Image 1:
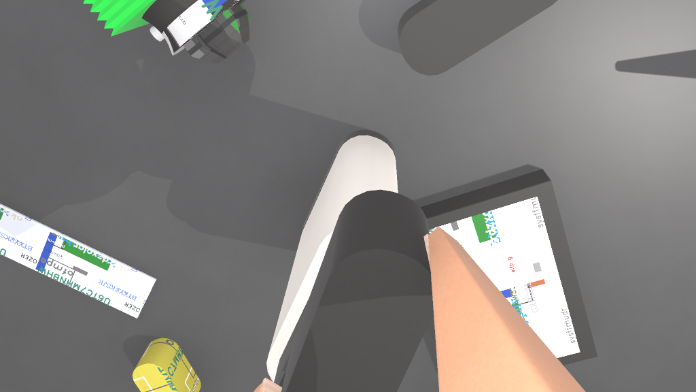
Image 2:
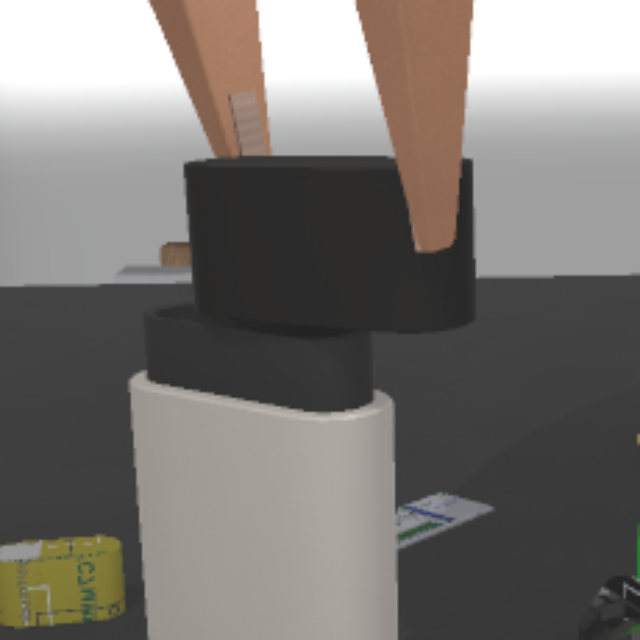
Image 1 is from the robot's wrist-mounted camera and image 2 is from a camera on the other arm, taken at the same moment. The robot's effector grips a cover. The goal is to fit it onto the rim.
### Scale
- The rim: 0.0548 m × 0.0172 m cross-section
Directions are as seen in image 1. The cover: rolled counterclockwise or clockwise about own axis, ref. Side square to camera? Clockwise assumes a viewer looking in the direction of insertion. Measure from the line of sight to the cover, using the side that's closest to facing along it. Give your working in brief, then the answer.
Across its leading end, its midline runs from [314, 282] to [397, 308]
Square to the camera, that would run from [312, 291] to [399, 299]
So it's rolled about 15° clockwise
Answer: clockwise

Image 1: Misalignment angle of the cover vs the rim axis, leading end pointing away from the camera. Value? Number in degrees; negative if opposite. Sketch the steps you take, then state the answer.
Leading end at [356, 295]
20 mm back along its center line: [351, 345]
If it were straight, that would be at [352, 343]
The difference has a component of 1.7 px away from the camera
At about 3.78 px/mm, that's 1.7 / 3.78 = 0.4 mm
Its rear end leans asin(0.4 / 20) = 1° that way, so its leading end points towards the camera
Answer: -1

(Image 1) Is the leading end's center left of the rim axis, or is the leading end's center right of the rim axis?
right

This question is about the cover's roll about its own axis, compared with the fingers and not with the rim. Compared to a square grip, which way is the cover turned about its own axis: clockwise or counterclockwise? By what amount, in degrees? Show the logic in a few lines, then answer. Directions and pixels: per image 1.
Across its leading end, its midline runs from [314, 282] to [397, 308]
Square in the fingers, that would run from [323, 269] to [388, 320]
So it's rolled about 23° counterclockwise
Answer: 23 degrees counterclockwise

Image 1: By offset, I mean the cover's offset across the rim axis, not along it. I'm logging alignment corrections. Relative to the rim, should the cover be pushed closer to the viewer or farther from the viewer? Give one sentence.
It should be pushed farther from the viewer.

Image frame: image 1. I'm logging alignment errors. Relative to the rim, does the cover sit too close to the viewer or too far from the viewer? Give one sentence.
It sits too close to the viewer.

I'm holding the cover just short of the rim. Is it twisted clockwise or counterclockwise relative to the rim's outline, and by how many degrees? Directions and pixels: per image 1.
Counterclockwise, 5 degrees.
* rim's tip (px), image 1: [327, 348]
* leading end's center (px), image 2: [331, 314]
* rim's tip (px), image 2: [253, 320]
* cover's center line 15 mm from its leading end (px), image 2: [326, 236]
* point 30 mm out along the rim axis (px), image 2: [245, 167]
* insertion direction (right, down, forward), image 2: [0.02, 0.96, 0.27]
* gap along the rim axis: 3.1 mm
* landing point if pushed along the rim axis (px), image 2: [331, 330]
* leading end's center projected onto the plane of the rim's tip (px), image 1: [356, 289]
